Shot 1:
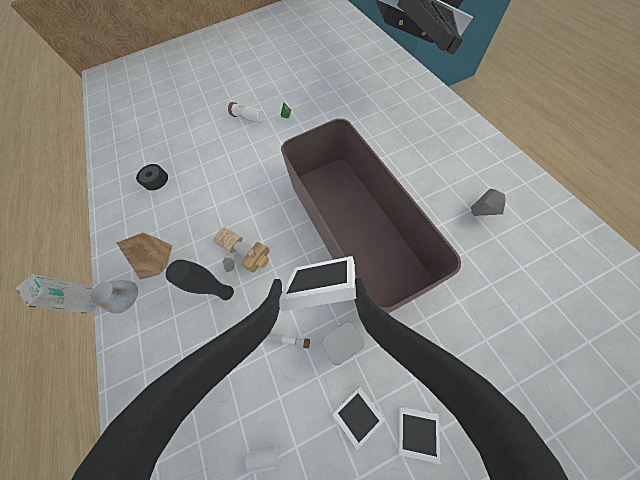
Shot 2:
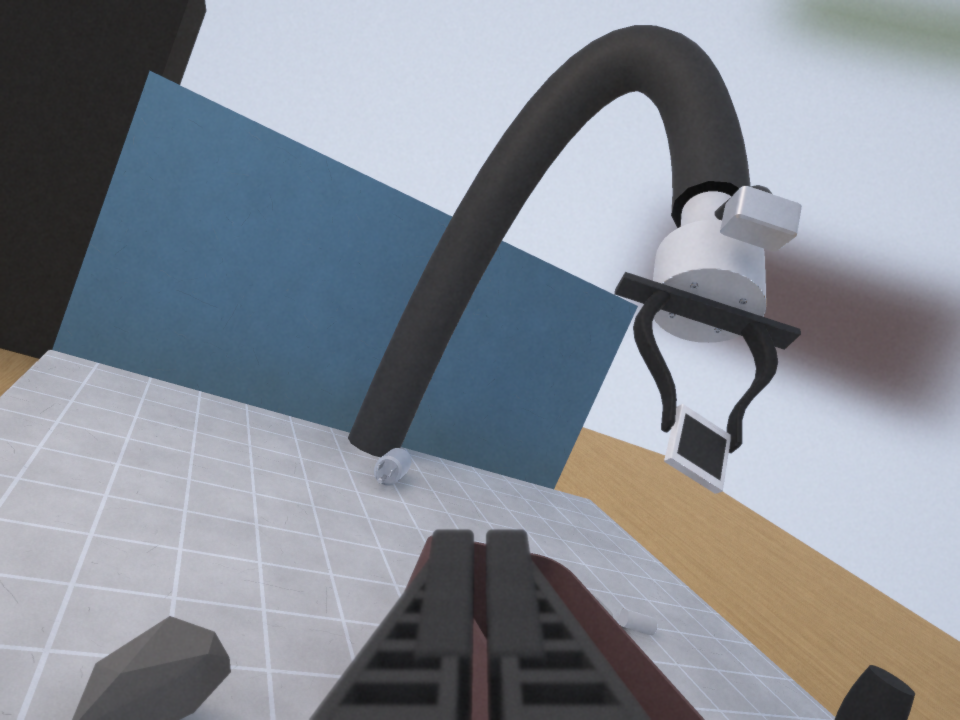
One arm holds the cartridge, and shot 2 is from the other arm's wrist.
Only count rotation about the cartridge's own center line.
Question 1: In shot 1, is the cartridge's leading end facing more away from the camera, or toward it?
away
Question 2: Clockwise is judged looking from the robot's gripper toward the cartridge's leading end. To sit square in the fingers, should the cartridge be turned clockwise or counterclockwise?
clockwise
